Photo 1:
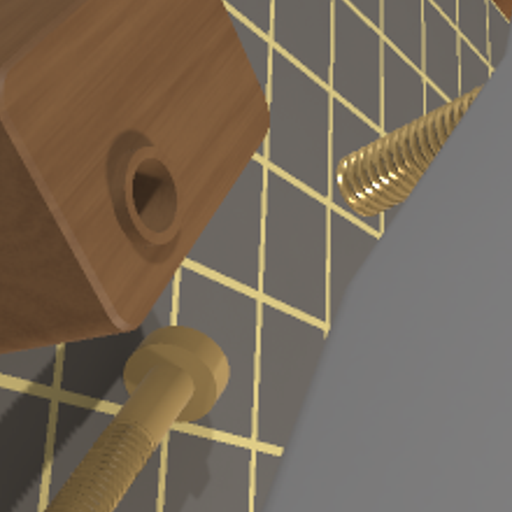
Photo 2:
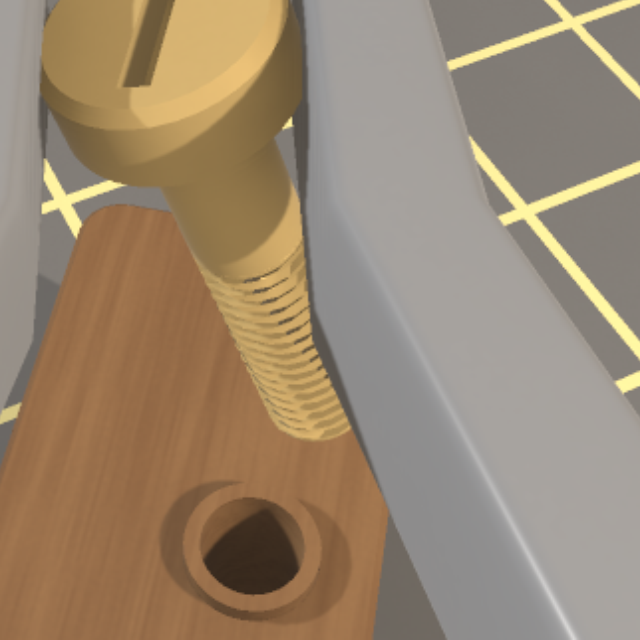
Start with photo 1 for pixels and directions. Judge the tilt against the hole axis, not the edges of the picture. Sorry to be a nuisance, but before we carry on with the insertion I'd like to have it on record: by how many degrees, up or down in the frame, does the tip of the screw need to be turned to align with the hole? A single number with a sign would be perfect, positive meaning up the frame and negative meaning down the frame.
+13.6°

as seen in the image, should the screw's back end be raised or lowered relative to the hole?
it should be lowered.

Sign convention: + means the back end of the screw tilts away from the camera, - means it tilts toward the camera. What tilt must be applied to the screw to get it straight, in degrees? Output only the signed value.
+11.7

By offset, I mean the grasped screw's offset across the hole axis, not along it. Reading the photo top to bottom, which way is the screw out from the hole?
Toward the bottom

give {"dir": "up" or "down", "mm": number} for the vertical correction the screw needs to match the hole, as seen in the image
{"dir": "up", "mm": 4}

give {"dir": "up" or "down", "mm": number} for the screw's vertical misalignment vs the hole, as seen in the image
{"dir": "down", "mm": 4}

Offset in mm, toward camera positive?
-2 mm
